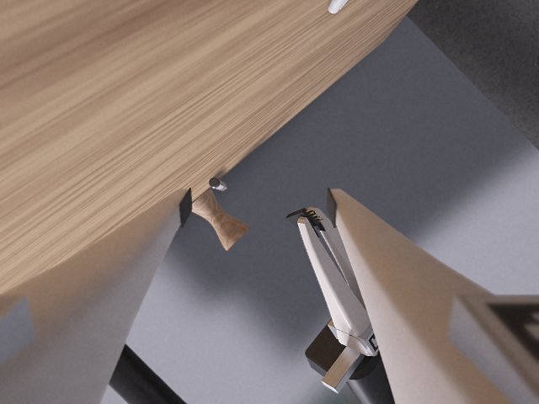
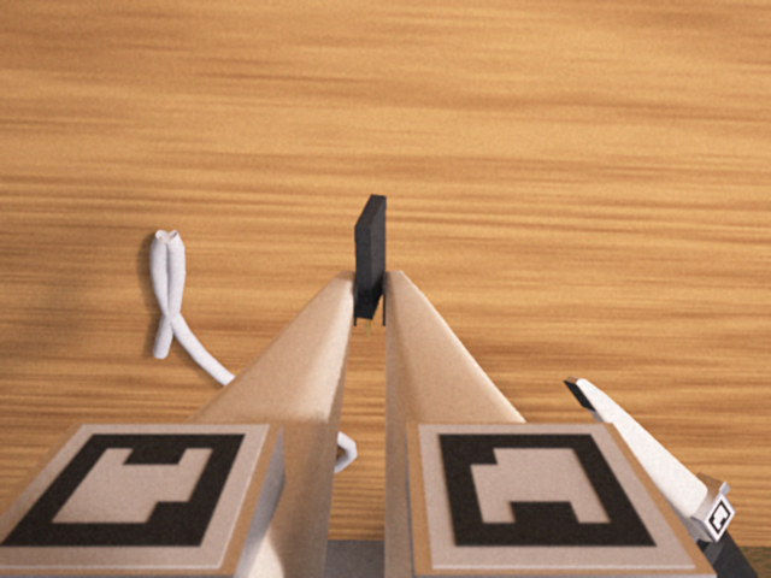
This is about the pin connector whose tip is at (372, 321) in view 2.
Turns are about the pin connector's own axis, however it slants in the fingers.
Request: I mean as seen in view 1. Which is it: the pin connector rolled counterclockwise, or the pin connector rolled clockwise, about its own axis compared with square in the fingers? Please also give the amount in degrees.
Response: counterclockwise, 13°
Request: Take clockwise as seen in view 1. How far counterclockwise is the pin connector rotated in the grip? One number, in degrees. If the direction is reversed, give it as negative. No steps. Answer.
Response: 13
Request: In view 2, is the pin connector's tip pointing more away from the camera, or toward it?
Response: away
